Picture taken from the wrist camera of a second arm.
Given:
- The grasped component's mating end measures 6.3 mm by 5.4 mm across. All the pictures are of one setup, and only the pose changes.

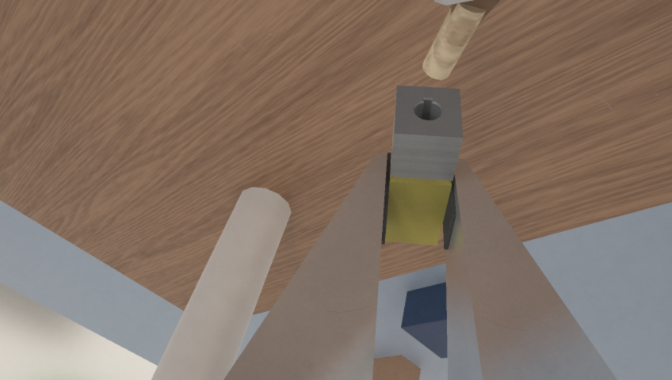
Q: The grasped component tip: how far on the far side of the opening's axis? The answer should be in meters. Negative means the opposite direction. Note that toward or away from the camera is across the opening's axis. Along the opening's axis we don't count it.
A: -0.002
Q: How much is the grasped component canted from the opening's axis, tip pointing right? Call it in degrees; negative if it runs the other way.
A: -16
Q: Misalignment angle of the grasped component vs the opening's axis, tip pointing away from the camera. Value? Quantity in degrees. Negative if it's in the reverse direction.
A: 3
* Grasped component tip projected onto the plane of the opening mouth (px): [428, 117]

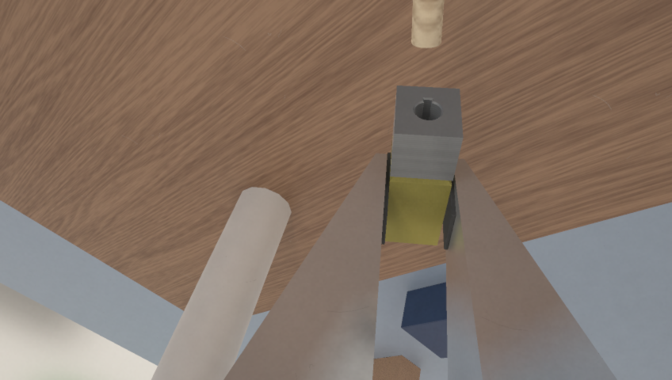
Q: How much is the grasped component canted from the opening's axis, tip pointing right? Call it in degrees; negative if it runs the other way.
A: 5
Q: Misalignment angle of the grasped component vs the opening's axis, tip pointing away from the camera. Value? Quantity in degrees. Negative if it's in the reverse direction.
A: -14
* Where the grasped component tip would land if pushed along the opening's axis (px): [417, 109]

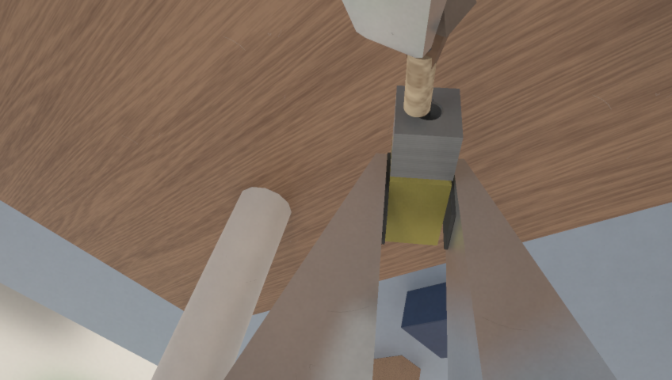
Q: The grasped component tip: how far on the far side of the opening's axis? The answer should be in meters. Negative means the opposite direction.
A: -0.002
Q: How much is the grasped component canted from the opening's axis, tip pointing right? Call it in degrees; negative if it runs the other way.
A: 1
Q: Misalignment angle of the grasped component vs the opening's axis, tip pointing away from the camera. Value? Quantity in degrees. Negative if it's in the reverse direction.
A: 6
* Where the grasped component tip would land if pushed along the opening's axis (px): [416, 114]

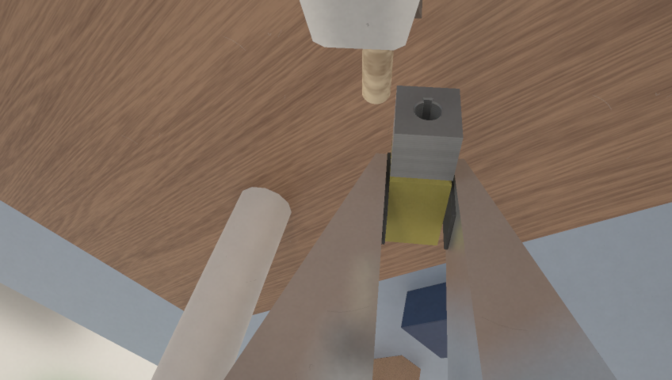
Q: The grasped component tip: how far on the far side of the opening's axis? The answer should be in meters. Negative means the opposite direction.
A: -0.006
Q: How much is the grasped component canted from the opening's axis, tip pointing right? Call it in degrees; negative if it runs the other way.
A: -1
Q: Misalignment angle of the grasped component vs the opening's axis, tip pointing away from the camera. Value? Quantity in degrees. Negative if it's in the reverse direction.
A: 12
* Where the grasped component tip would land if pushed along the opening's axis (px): [374, 123]

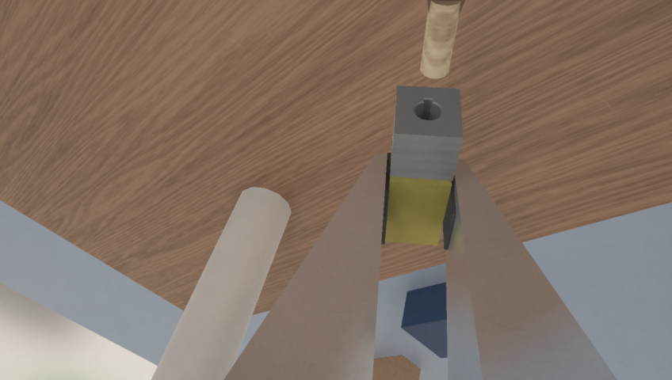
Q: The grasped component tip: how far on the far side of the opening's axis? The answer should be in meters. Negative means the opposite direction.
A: 0.000
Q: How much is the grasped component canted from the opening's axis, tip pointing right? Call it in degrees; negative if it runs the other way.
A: 0
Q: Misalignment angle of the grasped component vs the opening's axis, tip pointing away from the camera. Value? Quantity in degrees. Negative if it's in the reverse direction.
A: 0
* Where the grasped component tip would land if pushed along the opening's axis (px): [428, 110]

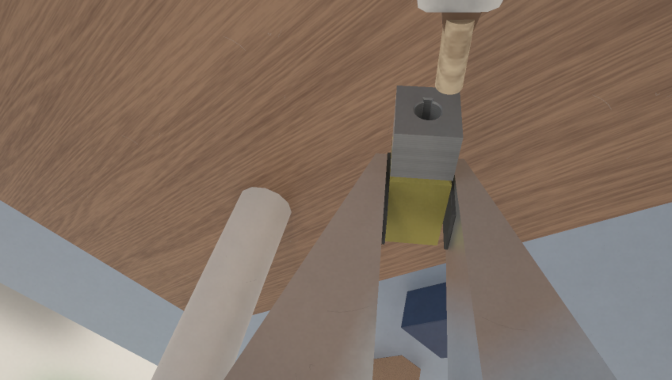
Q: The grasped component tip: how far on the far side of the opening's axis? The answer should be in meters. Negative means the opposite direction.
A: 0.001
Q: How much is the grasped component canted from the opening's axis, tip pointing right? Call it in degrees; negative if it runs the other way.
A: 1
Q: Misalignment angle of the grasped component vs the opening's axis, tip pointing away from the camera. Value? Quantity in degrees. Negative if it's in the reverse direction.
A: -3
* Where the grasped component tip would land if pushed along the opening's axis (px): [444, 109]

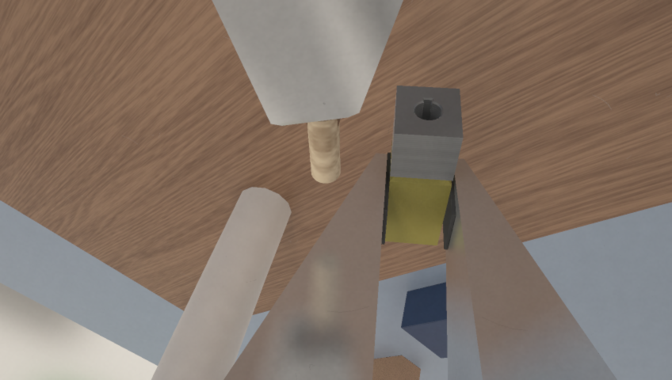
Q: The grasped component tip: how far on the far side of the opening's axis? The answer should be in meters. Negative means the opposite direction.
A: -0.019
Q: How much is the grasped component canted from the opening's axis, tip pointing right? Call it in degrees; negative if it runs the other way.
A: 0
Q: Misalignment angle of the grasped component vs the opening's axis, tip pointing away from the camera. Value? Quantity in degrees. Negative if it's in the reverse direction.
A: -1
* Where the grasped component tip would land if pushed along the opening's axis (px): [325, 173]

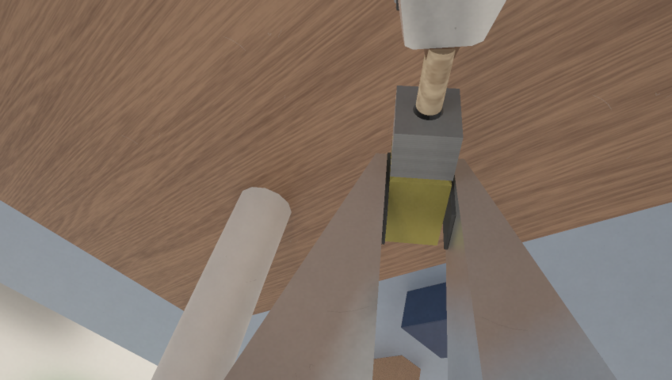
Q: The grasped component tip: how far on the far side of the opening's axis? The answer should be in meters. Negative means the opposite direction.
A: 0.000
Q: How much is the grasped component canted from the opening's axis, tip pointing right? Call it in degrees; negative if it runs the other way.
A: -2
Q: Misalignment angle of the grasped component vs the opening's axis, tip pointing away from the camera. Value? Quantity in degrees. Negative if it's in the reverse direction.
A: 1
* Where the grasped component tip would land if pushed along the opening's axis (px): [428, 110]
